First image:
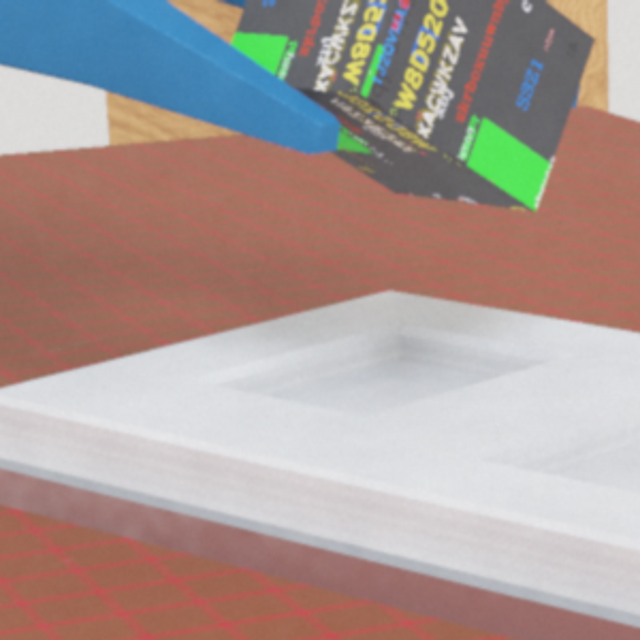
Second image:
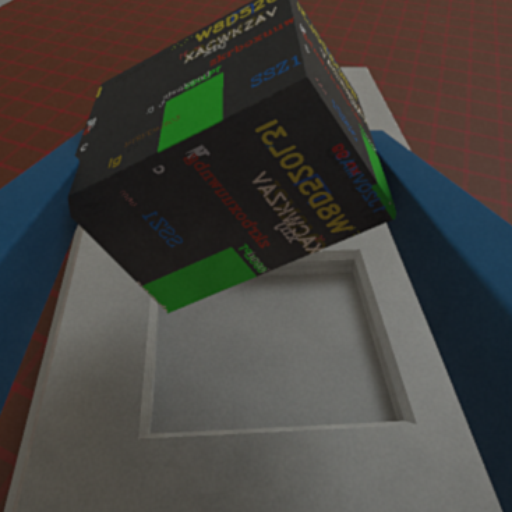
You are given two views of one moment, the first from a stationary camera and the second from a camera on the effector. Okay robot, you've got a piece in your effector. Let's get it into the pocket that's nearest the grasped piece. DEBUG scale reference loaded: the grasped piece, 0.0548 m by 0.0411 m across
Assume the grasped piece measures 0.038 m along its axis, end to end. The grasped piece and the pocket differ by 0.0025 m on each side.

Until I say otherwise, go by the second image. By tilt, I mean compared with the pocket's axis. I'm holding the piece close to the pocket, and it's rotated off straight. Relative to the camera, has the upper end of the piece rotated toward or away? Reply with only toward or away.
toward

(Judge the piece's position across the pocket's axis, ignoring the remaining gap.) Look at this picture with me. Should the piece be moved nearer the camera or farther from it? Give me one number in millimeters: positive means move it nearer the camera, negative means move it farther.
+1.6 mm

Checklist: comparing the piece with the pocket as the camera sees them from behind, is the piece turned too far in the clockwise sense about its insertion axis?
Yes

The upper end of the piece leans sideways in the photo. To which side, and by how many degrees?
Left, 31°

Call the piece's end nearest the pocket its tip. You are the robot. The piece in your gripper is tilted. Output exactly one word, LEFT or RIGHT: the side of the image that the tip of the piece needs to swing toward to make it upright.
LEFT

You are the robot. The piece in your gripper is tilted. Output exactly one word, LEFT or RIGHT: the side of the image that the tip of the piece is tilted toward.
RIGHT
